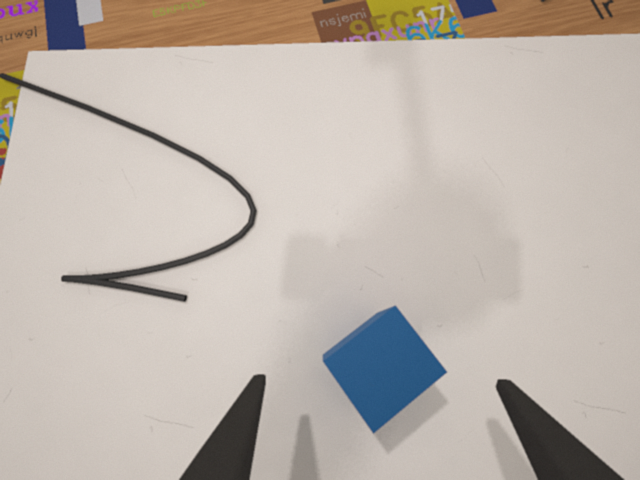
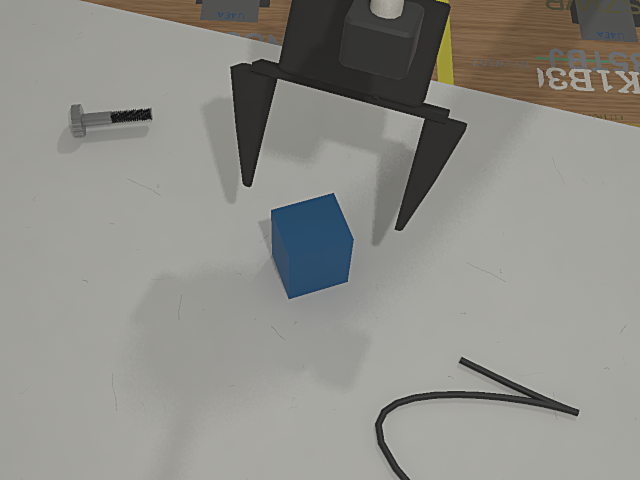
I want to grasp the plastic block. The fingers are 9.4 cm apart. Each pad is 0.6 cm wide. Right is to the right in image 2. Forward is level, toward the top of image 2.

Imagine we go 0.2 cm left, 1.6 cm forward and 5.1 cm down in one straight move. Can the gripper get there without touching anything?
Yes
